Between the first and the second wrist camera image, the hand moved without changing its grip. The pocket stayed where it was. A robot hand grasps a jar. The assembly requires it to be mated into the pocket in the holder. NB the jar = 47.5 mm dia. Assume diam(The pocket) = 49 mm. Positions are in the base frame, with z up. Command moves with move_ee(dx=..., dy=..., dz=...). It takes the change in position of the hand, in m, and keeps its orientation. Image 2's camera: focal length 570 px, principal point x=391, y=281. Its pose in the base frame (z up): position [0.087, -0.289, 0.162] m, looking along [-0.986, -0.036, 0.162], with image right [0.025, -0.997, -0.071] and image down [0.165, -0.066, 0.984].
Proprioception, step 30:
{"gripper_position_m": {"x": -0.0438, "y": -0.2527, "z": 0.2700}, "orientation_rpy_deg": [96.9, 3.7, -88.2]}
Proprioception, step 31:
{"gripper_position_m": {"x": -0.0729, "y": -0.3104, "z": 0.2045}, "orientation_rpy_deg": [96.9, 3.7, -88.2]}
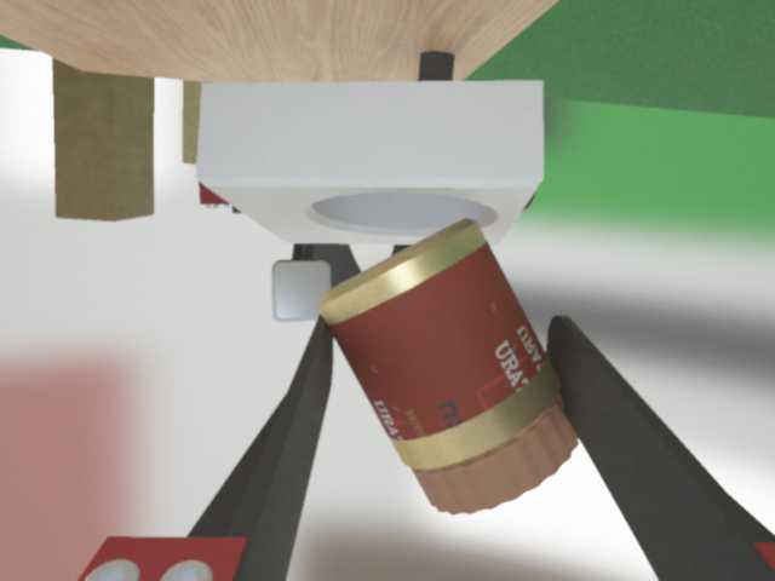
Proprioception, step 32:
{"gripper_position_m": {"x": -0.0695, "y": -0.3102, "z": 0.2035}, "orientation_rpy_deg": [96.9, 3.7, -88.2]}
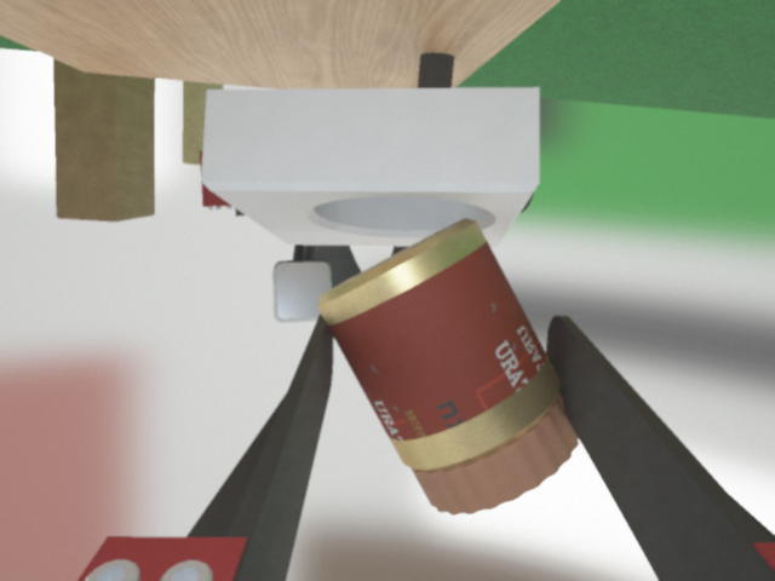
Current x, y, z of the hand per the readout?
{"x": -0.0695, "y": -0.3102, "z": 0.2035}

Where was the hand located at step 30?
{"x": -0.0438, "y": -0.2527, "z": 0.2700}
